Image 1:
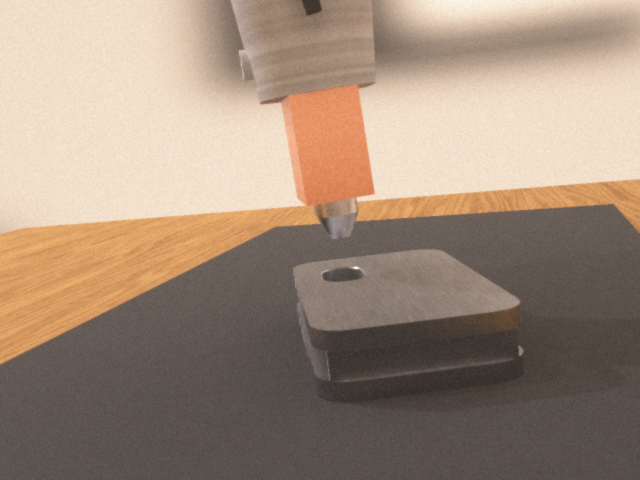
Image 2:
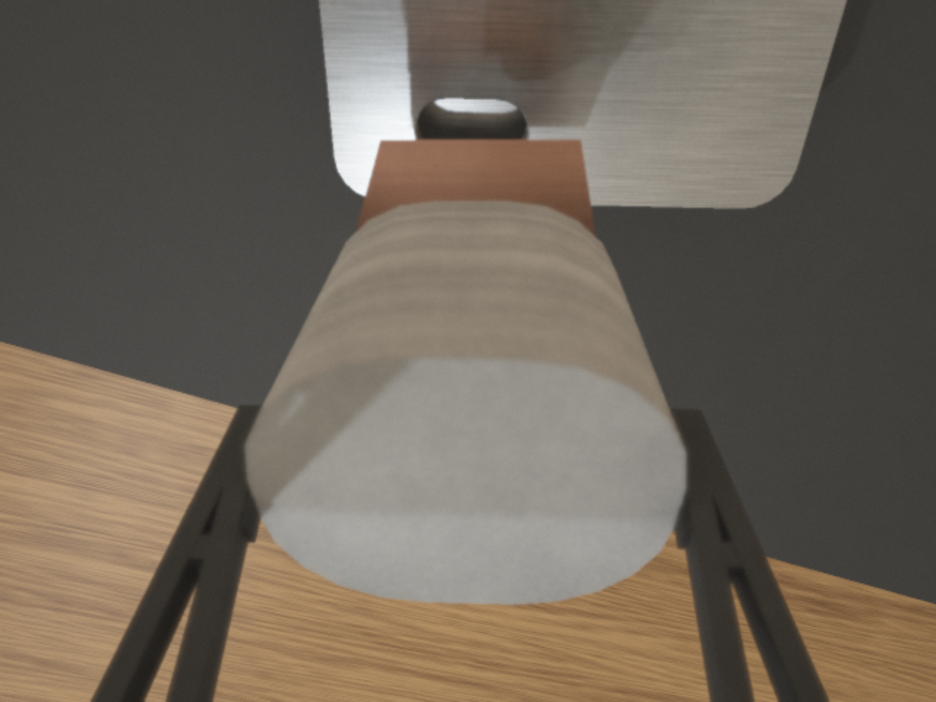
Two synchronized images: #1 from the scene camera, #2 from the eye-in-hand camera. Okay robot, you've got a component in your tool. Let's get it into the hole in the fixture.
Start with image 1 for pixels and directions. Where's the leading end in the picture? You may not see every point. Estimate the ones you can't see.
(340, 236)

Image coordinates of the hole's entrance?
(343, 274)

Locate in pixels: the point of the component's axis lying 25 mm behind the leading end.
(328, 165)

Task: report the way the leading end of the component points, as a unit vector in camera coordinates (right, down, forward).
[0.16, 0.98, 0.14]

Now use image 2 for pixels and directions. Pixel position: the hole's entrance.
(471, 132)

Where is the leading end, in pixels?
(482, 159)

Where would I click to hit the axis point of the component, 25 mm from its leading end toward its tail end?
(478, 225)

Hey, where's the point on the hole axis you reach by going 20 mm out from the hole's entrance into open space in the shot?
(469, 172)

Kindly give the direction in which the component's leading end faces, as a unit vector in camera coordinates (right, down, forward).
[0.04, -0.66, 0.75]

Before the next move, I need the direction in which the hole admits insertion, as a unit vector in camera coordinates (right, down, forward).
[0.02, -0.62, 0.79]

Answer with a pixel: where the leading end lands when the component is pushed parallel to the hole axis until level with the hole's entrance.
(482, 132)

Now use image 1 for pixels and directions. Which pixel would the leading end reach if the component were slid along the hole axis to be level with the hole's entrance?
(344, 275)

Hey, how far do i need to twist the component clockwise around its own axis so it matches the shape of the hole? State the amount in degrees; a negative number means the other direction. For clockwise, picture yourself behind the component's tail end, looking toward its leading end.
2

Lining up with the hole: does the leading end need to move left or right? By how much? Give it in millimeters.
0.3 mm left

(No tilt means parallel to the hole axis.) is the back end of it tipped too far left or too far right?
left

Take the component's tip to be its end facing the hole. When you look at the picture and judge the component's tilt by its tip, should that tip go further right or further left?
The tip should go further left.

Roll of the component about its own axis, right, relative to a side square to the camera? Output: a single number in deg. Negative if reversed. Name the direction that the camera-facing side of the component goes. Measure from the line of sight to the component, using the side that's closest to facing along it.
7

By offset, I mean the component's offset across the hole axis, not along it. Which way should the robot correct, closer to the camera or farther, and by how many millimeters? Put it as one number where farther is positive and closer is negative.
+2.4 mm

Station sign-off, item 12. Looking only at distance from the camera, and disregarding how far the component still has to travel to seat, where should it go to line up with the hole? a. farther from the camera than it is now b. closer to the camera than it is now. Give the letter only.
a

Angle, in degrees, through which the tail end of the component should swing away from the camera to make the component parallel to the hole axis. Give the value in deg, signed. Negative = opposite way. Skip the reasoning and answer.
0
